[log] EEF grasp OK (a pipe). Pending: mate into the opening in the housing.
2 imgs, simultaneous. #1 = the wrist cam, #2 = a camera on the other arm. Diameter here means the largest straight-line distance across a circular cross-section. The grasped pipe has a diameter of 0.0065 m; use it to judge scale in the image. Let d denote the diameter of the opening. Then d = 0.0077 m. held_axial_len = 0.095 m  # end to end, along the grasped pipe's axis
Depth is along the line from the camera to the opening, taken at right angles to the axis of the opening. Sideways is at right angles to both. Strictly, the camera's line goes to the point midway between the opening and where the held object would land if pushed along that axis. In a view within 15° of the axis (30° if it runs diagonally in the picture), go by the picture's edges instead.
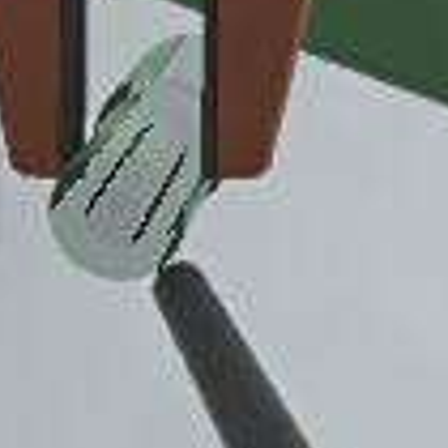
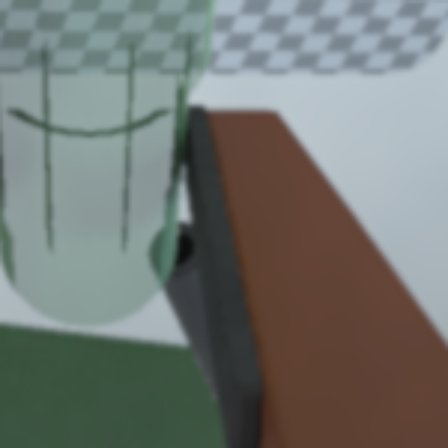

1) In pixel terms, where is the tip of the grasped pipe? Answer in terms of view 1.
(179, 287)

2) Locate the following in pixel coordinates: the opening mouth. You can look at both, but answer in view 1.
(115, 218)

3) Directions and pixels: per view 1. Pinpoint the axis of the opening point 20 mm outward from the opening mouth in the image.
(74, 285)

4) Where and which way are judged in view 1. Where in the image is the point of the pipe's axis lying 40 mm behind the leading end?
(245, 409)

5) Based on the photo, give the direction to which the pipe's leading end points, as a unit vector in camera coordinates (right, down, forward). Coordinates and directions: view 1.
[-0.28, -0.16, 0.95]

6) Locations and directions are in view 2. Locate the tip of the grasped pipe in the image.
(177, 249)

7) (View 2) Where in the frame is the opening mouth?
(86, 236)

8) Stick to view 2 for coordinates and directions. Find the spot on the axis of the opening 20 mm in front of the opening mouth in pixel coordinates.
(86, 346)

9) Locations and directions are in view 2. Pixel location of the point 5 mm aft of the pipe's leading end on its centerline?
(191, 279)

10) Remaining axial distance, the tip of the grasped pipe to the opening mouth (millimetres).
10.0 mm

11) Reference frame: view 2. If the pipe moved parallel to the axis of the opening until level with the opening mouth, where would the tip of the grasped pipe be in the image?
(182, 191)

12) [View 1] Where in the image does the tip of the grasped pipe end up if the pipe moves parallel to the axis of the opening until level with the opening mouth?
(195, 254)

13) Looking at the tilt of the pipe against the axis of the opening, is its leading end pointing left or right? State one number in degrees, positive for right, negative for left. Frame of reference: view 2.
-20

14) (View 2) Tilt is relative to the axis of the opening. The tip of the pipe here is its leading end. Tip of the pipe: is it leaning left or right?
Left.

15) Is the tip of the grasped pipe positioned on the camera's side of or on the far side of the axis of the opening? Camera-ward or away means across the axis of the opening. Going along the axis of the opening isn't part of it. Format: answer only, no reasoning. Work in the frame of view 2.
Far side

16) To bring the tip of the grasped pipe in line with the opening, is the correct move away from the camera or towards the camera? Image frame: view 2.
Towards

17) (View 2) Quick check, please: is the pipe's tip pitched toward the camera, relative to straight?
No

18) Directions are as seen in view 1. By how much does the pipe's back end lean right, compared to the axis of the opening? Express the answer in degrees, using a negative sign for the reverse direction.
14
